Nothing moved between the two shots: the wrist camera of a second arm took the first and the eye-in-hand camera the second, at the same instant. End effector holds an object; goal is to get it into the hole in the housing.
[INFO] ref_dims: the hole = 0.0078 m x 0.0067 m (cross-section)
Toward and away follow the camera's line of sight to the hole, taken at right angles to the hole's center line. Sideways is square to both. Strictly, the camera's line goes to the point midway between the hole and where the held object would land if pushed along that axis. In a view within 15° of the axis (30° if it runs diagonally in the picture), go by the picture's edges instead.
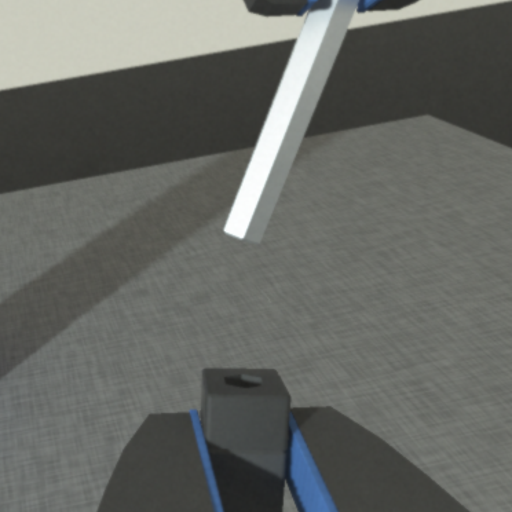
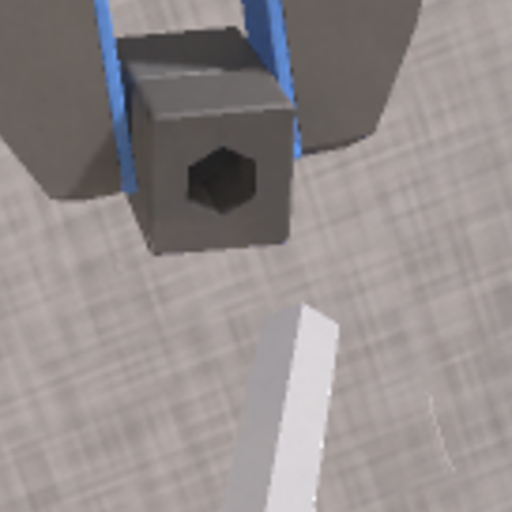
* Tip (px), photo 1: (240,238)
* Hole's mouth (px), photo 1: (243,381)
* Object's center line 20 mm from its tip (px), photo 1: (285,124)
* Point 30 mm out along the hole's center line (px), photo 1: (252,212)
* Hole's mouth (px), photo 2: (221,182)
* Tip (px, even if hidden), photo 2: (299,337)
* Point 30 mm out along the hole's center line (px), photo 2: (300,325)
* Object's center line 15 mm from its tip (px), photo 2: (282,429)
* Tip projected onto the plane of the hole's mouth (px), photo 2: (233,216)
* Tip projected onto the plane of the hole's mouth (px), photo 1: (234,373)

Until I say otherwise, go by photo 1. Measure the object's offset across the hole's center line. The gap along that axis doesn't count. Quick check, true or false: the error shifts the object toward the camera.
False

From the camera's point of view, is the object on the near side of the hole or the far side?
The far side.

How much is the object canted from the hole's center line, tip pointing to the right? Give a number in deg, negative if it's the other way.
-19

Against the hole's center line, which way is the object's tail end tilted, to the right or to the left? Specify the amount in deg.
Right, 19°
